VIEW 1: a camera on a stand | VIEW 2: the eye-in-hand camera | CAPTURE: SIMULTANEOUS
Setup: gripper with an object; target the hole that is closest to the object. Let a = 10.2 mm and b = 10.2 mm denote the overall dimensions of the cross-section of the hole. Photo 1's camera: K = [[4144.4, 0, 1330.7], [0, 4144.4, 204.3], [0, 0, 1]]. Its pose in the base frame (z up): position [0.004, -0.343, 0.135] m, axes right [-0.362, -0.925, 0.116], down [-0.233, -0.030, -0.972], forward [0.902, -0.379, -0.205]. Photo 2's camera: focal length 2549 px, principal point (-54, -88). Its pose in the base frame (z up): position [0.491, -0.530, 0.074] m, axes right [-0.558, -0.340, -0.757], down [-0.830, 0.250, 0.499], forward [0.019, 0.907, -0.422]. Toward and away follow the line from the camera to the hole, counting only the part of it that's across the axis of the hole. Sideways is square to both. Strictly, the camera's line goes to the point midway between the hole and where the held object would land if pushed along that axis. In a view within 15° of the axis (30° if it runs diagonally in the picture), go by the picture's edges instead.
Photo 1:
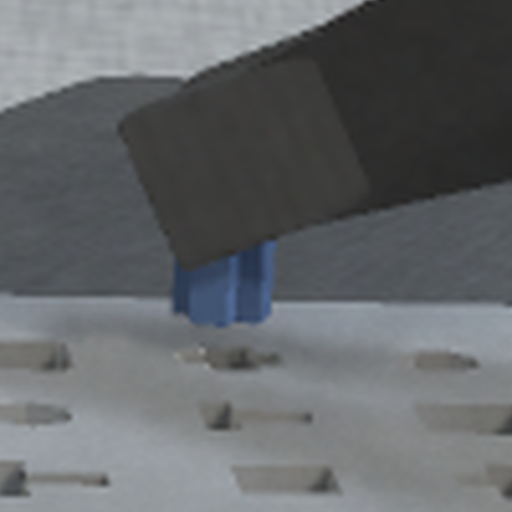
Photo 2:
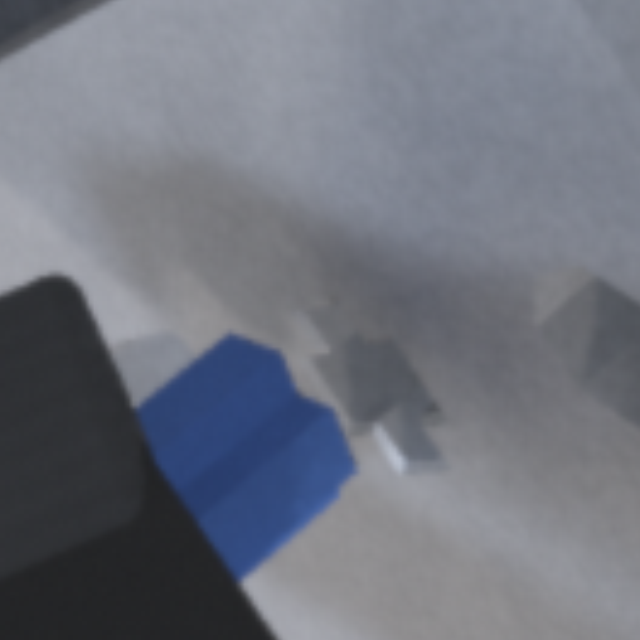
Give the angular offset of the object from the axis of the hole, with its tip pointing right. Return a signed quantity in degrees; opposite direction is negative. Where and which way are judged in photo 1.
0.0
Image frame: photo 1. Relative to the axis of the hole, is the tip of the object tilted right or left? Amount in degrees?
0.0 deg
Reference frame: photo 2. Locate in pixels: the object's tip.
(287, 412)
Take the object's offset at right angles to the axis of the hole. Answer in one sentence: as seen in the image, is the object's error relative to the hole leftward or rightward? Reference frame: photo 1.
Its error is leftward.
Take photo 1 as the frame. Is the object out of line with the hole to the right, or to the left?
left
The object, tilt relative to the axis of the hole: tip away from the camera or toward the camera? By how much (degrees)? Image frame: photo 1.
0.0 deg
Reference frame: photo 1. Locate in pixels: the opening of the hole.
(229, 358)
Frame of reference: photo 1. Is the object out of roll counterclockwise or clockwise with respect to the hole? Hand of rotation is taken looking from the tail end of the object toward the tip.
clockwise
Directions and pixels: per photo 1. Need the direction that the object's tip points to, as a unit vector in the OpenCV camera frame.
[-0.12, 0.97, 0.20]
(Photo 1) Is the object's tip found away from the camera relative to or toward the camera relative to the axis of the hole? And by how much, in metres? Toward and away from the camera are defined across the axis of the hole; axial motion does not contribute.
away, 0.001 m
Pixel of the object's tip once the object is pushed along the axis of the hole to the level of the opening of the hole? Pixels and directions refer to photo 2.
(343, 365)
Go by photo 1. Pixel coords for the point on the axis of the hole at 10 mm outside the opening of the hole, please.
(235, 270)
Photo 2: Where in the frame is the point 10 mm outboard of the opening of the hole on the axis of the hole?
(239, 496)
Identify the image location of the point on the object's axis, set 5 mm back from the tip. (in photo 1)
(223, 272)
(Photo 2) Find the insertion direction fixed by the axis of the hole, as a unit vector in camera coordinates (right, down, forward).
[0.76, -0.50, 0.42]
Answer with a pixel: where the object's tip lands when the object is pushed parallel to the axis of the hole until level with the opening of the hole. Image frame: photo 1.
(218, 354)
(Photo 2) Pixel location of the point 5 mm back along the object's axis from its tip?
(222, 466)
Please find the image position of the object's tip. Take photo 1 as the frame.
(221, 315)
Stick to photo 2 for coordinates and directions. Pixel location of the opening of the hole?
(368, 388)
